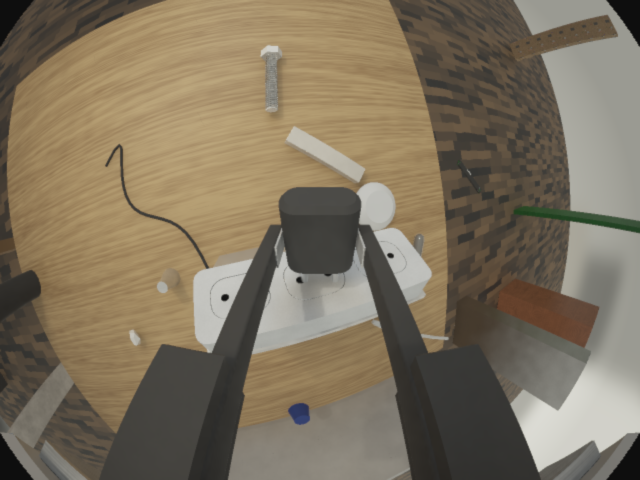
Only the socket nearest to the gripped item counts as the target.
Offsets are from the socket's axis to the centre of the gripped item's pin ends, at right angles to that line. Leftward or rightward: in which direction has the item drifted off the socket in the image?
Rightward
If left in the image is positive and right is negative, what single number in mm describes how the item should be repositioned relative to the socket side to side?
+4 mm
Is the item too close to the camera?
Yes.
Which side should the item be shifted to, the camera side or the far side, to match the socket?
The far side, 4 mm.
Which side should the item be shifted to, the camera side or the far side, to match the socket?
The far side, 4 mm.
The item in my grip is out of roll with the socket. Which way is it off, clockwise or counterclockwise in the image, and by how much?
Clockwise, by 19°.
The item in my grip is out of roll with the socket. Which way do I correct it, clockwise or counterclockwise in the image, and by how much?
Counterclockwise, by 19°.
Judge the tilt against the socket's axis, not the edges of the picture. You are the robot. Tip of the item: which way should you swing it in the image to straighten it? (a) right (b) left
b
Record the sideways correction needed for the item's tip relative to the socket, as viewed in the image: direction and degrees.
Left, 3°
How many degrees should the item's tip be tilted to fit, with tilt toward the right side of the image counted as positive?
-3°
